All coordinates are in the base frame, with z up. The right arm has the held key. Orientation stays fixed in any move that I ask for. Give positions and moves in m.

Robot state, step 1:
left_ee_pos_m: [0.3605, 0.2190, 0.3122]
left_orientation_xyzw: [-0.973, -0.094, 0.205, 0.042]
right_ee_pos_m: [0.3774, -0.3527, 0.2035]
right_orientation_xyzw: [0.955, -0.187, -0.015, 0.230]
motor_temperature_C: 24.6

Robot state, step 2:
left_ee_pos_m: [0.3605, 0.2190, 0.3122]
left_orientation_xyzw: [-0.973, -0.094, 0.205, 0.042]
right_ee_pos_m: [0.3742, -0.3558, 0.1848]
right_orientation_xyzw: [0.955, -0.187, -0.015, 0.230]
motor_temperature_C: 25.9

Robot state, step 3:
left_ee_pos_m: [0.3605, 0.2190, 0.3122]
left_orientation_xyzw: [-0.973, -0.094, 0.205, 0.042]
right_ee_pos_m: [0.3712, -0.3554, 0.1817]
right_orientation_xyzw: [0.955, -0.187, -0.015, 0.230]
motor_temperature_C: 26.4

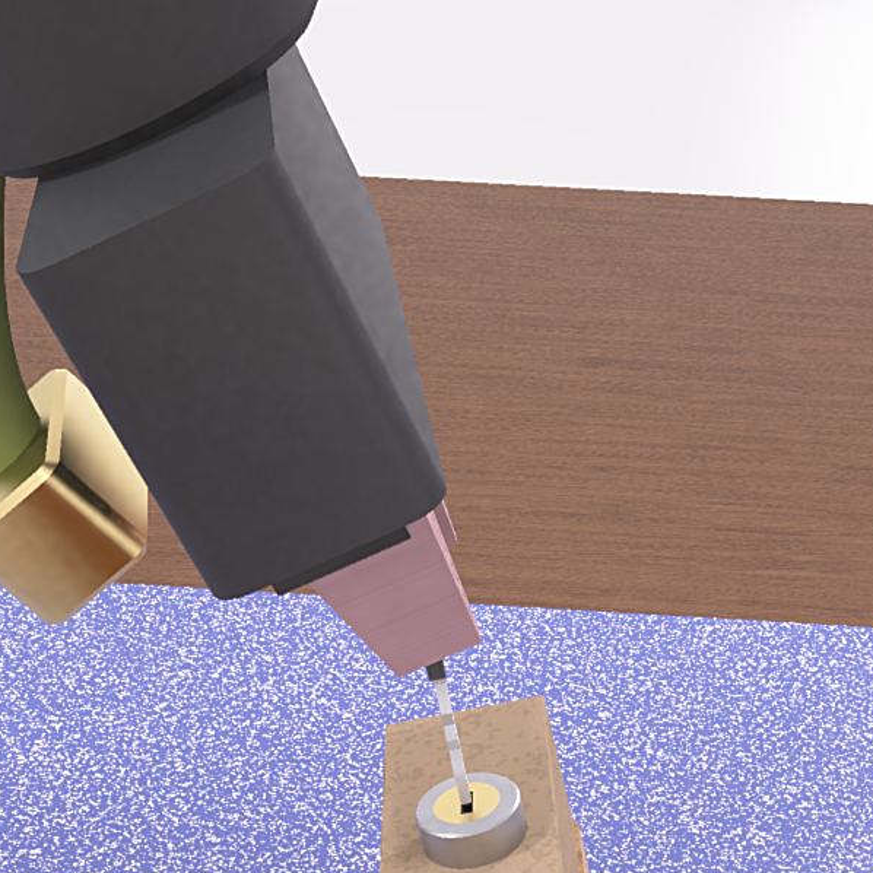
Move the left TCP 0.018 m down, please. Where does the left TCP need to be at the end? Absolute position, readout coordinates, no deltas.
[0.3605, 0.2190, 0.2942]
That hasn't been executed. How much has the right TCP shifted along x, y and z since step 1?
[-0.0062, -0.0027, -0.0218]
